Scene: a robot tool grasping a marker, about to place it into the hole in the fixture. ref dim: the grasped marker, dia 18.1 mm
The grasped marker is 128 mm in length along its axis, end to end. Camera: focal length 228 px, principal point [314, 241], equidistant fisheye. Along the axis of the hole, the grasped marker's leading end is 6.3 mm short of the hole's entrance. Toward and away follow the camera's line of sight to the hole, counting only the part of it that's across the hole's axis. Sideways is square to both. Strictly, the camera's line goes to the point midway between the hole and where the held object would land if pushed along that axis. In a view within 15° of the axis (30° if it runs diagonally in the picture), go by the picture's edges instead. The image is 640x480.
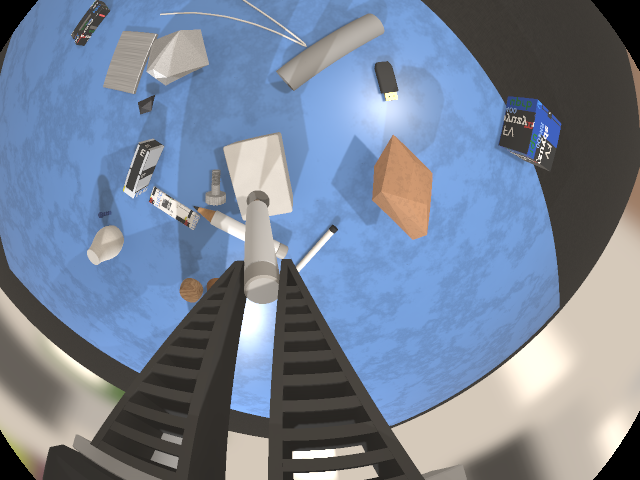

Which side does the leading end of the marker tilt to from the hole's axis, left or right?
Left

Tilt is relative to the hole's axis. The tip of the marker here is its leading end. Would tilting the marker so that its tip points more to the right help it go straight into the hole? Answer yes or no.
yes

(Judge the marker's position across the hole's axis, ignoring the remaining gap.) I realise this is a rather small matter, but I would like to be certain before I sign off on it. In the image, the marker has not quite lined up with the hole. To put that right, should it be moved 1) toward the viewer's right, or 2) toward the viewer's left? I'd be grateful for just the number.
1

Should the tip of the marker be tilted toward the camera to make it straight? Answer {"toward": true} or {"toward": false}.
{"toward": true}

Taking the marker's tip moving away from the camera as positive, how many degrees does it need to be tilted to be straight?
-5.2°

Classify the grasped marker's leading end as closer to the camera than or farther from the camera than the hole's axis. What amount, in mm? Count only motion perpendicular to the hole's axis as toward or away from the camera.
3.8 mm closer

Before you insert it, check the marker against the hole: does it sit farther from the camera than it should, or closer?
Closer

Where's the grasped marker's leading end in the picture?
[256, 199]

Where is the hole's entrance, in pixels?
[258, 201]

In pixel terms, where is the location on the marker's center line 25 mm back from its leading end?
[257, 209]

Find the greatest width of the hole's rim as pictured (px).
23

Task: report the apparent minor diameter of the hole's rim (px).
22

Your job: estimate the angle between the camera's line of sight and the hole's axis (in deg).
22.5

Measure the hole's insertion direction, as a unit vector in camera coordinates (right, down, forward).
[-0.07, -0.51, 0.86]

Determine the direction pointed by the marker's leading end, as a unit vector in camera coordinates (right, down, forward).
[-0.24, -0.49, 0.84]

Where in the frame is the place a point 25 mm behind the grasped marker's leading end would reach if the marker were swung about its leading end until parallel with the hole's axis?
[252, 209]

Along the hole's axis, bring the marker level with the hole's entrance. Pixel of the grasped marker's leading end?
[257, 197]
